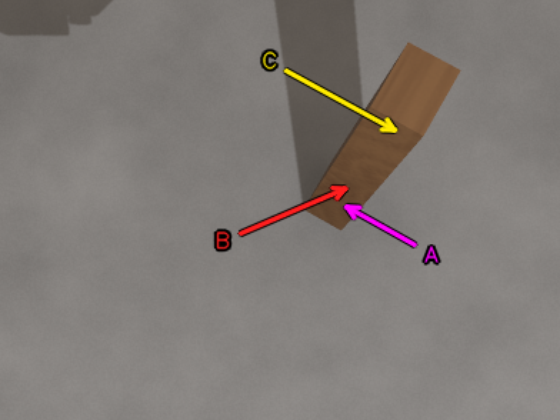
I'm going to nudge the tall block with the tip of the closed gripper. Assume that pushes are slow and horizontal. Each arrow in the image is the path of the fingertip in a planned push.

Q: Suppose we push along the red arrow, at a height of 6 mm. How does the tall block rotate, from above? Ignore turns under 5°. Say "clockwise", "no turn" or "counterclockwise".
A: no turn
